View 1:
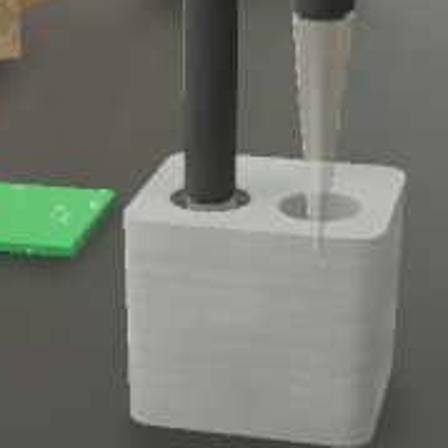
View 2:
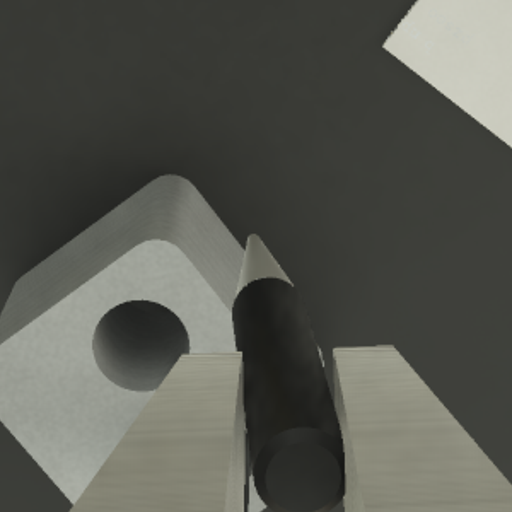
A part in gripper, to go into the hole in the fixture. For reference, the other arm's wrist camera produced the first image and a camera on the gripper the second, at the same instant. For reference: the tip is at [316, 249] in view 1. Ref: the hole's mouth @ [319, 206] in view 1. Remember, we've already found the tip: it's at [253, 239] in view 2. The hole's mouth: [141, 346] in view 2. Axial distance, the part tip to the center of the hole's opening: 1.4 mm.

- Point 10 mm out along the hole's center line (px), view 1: [321, 146]
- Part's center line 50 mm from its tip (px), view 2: [276, 349]
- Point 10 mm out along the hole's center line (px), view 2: [135, 371]
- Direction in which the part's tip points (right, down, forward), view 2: [-0.08, -0.30, 0.95]
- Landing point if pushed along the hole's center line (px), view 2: [253, 237]
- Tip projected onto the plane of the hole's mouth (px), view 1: [316, 258]
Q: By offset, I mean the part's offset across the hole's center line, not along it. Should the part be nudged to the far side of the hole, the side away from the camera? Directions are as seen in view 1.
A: Yes
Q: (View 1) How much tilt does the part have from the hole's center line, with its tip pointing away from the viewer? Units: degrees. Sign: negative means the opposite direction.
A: 4
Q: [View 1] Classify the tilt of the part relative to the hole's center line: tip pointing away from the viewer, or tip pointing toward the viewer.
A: Away
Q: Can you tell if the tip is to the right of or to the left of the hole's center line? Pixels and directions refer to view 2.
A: Right
